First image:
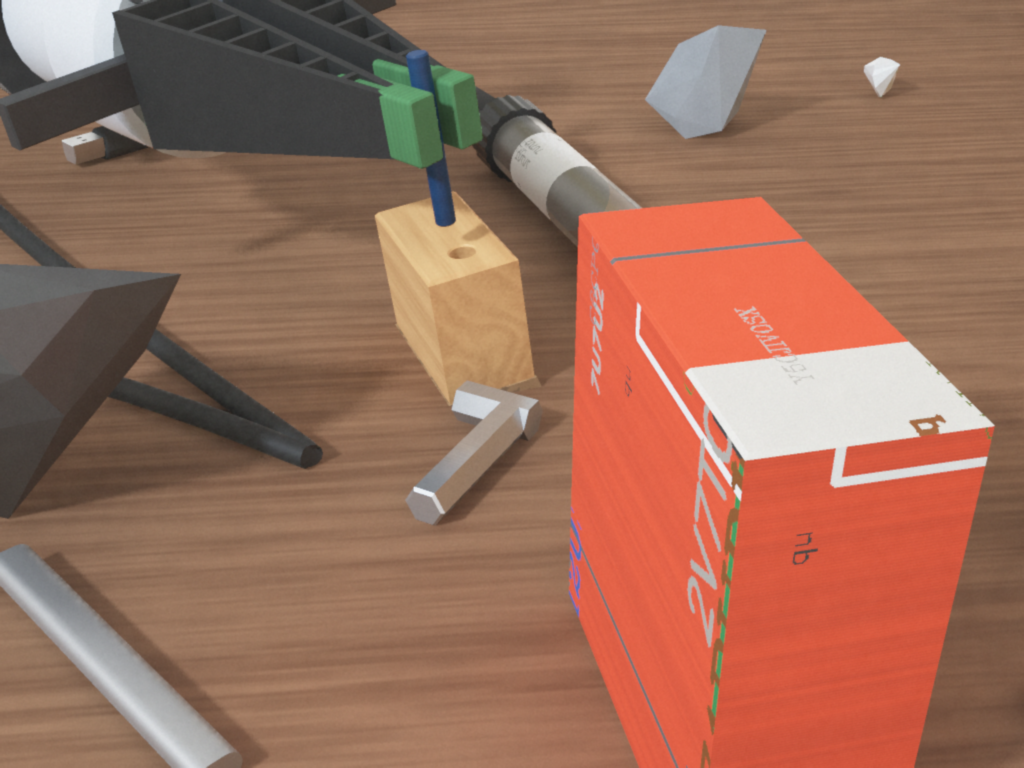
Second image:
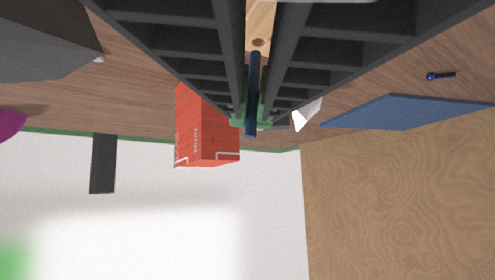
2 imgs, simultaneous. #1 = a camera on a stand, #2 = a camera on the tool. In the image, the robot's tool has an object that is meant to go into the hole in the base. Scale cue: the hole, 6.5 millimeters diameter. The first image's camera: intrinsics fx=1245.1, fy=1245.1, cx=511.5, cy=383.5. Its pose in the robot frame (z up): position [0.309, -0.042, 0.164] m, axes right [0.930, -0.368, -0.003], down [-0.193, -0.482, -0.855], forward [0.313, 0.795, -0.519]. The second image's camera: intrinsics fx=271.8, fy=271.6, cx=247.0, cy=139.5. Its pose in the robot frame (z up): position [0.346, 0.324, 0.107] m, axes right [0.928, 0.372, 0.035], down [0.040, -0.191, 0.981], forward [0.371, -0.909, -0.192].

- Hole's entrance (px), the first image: (462, 251)
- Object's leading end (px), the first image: (446, 223)
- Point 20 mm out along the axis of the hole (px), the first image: (449, 175)
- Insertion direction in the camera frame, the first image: [0.12, 0.82, 0.56]
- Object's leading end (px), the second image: (255, 52)
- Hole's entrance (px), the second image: (258, 43)
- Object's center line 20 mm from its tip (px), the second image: (253, 91)
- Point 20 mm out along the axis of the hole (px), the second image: (255, 81)
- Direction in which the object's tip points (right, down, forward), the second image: [0.06, -0.96, 0.27]
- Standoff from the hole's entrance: 7.2 mm
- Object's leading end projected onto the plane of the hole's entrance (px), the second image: (256, 39)
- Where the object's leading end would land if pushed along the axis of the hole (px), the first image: (450, 249)
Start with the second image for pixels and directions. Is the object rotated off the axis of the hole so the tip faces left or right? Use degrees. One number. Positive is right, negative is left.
-1
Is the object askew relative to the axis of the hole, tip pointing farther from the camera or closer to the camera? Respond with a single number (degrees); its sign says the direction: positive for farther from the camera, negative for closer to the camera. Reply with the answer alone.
2
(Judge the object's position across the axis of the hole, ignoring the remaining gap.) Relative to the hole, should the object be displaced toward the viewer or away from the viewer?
Away from the viewer
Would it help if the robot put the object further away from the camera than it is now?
Yes
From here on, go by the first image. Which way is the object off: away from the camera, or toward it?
away
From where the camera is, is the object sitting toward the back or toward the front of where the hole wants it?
back
